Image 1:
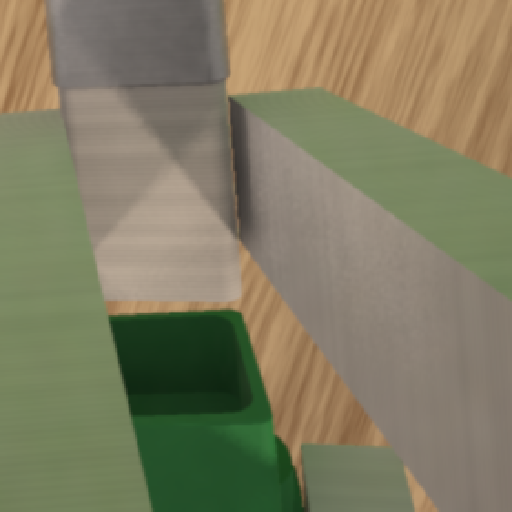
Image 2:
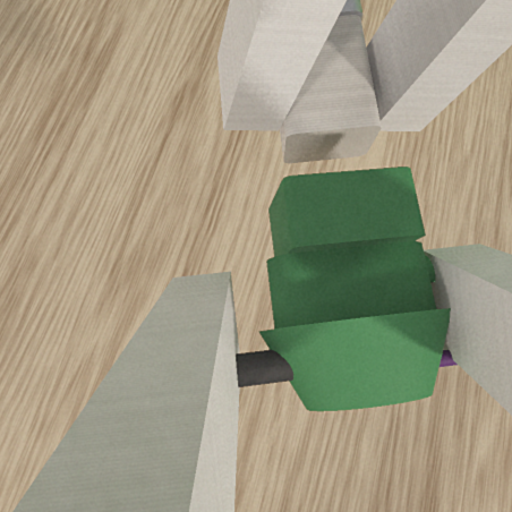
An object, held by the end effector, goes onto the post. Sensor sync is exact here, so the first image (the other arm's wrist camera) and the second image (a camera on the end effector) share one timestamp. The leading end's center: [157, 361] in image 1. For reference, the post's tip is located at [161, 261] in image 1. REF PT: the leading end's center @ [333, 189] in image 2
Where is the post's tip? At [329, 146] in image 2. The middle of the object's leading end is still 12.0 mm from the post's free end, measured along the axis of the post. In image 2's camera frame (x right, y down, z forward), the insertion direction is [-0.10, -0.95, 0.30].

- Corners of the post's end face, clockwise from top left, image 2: [286, 134], [383, 124], [365, 155], [283, 164]
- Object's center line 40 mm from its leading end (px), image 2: [366, 383]
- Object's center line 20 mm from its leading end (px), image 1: [171, 499]
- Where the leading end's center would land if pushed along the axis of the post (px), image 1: [149, 278]
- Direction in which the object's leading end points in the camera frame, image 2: [-0.11, -0.94, 0.32]

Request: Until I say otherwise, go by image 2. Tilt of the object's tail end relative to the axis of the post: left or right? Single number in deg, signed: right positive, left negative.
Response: 1

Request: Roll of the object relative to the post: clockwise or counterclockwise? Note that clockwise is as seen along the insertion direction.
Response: Clockwise

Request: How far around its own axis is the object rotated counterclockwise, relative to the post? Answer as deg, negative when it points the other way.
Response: -7
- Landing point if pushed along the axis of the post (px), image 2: [325, 139]

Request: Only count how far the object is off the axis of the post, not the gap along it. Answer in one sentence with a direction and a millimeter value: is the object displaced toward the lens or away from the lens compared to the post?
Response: It is displaced 5.2 mm toward the lens.

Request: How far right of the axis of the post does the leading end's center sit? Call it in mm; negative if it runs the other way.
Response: -0.5
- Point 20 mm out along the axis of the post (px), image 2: [341, 228]

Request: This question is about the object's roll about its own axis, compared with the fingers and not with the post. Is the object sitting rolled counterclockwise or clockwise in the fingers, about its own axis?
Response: Clockwise

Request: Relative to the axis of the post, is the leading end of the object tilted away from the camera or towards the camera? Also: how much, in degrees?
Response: Away, 1°
